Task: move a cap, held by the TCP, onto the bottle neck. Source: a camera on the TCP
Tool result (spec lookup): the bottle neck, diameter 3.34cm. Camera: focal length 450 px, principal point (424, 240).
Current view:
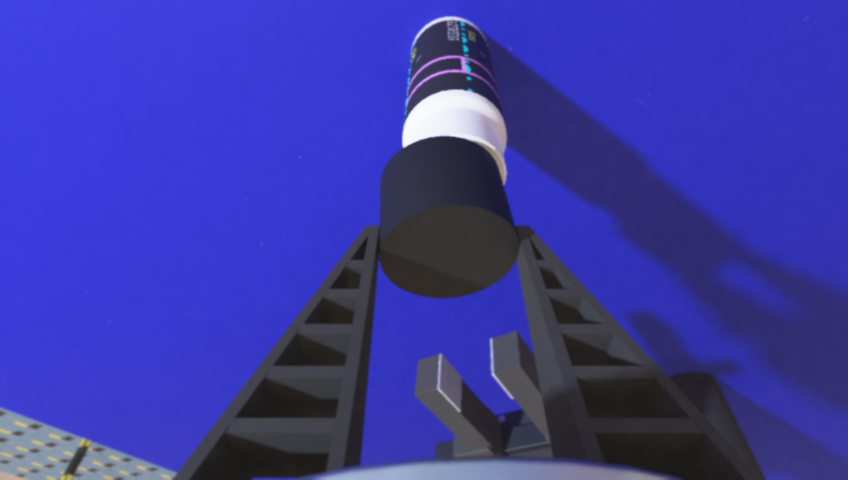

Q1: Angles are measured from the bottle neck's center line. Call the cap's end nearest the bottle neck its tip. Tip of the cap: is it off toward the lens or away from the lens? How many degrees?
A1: Toward the lens, 3°

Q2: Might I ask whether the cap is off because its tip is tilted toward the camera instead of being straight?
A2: Yes

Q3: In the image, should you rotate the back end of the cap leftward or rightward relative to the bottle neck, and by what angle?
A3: Leftward, 4°

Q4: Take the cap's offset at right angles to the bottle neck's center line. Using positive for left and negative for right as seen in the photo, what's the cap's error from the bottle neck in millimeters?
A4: +5 mm

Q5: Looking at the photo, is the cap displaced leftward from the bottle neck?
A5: Yes
